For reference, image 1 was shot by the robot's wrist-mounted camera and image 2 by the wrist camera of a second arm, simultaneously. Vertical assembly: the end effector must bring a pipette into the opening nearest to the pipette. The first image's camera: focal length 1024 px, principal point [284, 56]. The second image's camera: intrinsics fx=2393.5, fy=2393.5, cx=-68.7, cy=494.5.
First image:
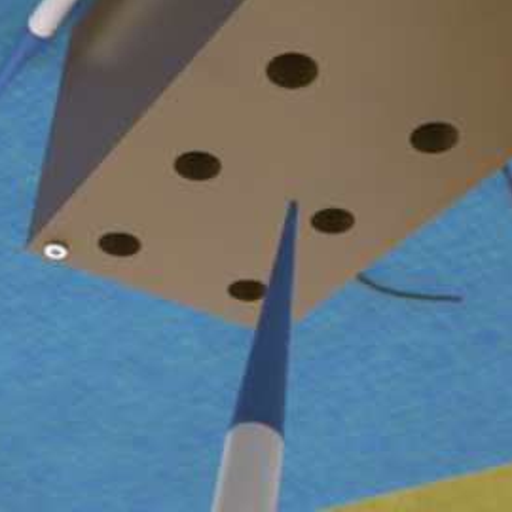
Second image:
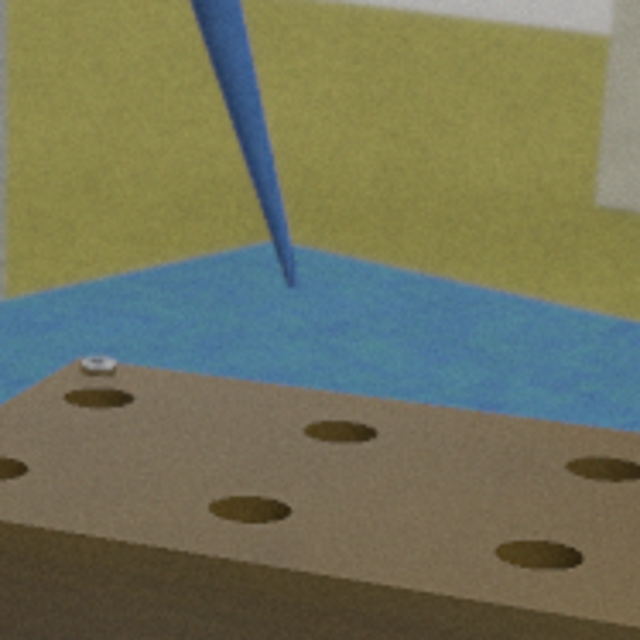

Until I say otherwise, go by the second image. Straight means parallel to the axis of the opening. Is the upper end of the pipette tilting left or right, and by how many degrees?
Left, 16 degrees
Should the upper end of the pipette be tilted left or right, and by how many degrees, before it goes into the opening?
Right, 16 degrees
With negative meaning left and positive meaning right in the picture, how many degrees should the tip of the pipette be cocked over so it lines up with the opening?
-16°
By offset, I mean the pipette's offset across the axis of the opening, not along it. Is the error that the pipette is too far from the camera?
Yes
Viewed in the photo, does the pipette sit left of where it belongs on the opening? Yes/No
No
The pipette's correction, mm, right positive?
-4 mm
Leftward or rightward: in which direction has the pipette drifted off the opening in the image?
Rightward
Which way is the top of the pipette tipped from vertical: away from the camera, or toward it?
toward
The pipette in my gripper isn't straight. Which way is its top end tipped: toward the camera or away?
Toward the camera.
